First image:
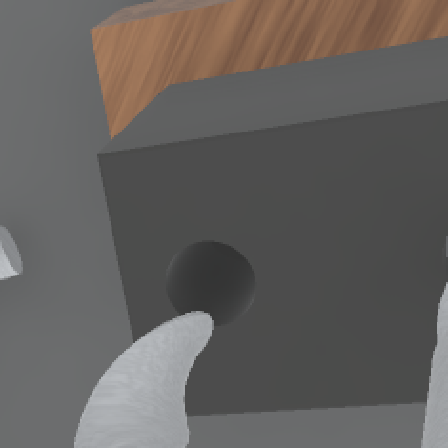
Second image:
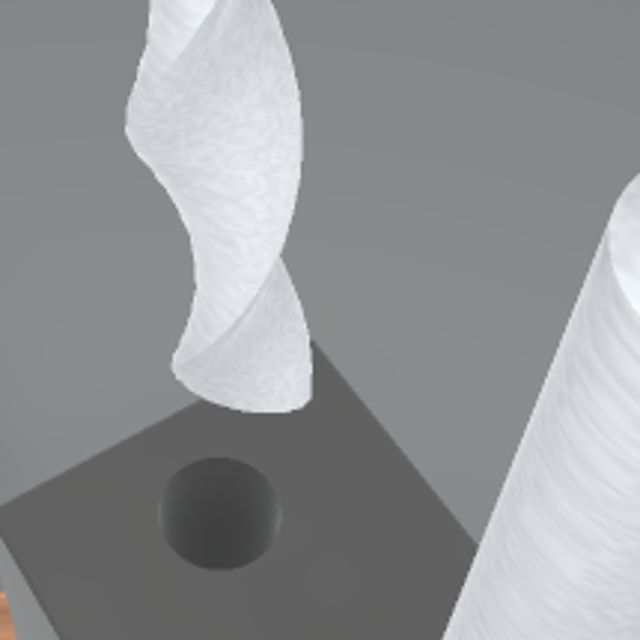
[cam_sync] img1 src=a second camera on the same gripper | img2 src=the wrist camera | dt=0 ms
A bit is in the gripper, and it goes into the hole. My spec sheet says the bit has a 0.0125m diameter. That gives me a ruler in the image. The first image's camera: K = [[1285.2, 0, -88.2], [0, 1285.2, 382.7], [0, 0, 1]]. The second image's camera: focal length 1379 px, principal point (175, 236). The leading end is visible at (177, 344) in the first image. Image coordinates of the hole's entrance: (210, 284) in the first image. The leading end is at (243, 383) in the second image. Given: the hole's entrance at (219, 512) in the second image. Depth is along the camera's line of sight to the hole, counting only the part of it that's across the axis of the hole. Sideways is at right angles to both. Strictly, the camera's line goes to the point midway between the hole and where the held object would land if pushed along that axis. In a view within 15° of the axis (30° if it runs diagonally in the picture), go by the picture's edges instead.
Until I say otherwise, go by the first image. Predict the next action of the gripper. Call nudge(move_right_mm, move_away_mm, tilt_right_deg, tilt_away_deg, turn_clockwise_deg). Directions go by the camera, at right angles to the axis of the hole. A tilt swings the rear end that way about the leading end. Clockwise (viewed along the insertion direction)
nudge(-0.1, 1.5, -1, -6, 0)
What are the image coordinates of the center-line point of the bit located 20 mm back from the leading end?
(135, 426)
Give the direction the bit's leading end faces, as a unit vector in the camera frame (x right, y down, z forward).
[0.40, -0.49, 0.78]
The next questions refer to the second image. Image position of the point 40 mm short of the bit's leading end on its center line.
(207, 73)
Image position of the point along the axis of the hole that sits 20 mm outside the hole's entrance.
(224, 414)
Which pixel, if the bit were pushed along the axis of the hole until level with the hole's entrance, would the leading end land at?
(233, 514)
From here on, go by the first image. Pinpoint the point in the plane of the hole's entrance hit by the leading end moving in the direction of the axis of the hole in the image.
(215, 275)
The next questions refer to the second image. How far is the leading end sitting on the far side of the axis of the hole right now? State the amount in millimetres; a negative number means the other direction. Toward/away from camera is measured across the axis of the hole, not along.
-0.1
